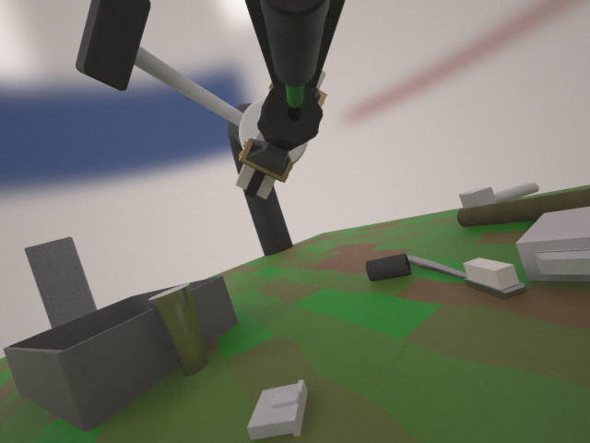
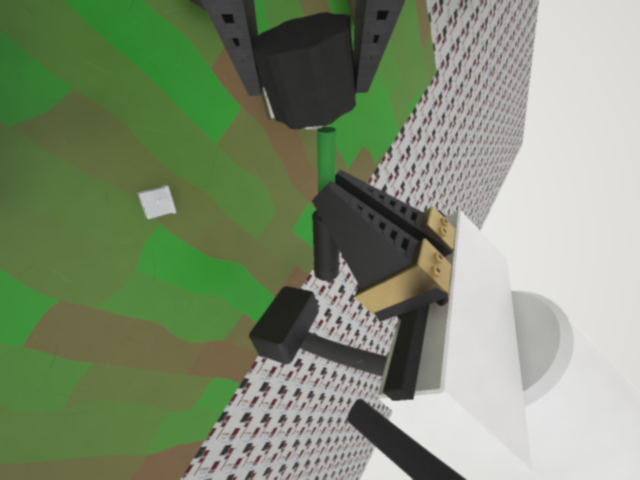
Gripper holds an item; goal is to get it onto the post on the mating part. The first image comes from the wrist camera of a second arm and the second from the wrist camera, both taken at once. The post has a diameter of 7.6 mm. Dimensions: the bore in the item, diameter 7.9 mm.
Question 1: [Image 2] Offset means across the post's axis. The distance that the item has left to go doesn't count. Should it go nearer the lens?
Yes

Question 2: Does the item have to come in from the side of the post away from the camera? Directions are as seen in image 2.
Yes

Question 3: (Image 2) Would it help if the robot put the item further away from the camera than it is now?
No

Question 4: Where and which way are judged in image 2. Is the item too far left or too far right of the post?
left

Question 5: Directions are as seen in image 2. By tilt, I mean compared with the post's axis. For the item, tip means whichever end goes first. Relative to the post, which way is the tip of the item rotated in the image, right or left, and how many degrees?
Right, 10 degrees

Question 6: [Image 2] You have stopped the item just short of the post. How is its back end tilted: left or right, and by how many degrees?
Left, 10°

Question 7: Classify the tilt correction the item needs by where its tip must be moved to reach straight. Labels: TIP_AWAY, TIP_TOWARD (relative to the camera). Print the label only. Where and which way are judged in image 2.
TIP_TOWARD
